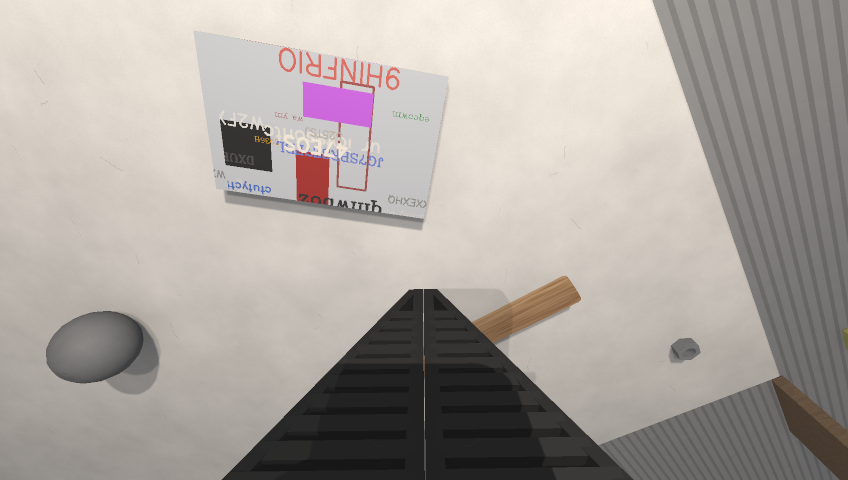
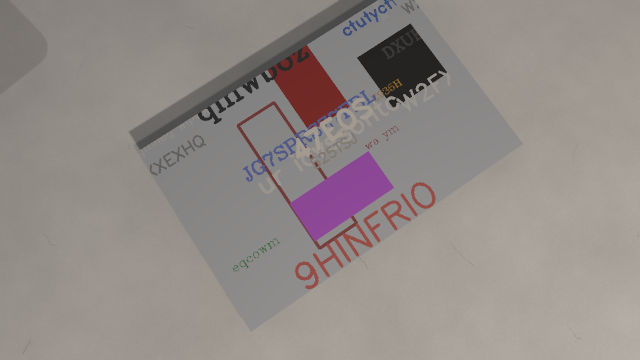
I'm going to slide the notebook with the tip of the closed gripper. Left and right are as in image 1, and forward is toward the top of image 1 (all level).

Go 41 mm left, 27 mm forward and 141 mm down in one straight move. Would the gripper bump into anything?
Yes
